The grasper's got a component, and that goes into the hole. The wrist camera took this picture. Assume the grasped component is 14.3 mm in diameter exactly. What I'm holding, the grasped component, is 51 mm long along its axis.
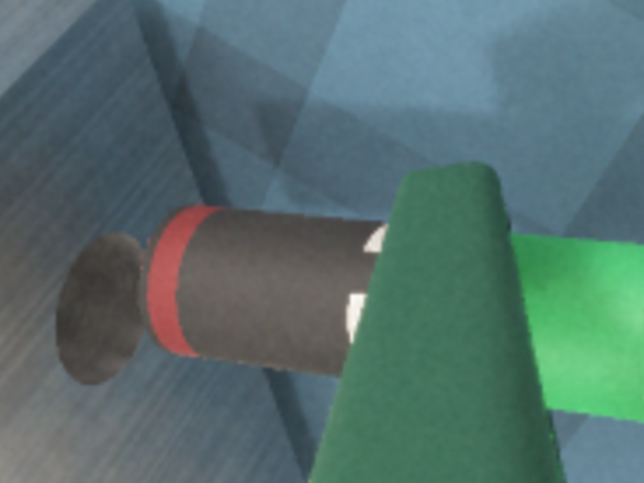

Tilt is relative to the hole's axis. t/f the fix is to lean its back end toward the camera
false

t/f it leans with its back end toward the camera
true

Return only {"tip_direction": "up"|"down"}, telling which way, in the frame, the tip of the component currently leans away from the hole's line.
{"tip_direction": "down"}

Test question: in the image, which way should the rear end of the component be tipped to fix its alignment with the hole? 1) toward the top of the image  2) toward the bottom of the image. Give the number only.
2

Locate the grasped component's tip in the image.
(181, 278)

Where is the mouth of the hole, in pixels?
(105, 308)

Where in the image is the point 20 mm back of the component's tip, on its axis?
(360, 298)

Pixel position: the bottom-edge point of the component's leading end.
(168, 352)

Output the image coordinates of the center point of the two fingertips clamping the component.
(478, 294)

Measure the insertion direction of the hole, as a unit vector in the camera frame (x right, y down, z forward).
[-0.91, -0.06, 0.42]

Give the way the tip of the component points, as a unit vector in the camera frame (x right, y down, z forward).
[-0.90, -0.01, 0.44]

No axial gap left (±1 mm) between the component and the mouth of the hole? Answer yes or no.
no

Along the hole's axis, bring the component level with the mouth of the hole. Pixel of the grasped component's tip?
(110, 266)

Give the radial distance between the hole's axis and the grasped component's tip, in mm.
4
